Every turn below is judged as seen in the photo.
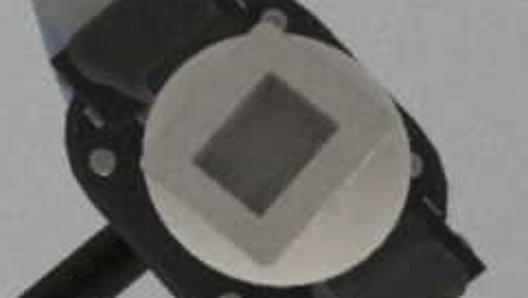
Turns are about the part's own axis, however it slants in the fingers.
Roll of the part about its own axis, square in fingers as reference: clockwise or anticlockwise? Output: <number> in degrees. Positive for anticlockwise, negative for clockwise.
10
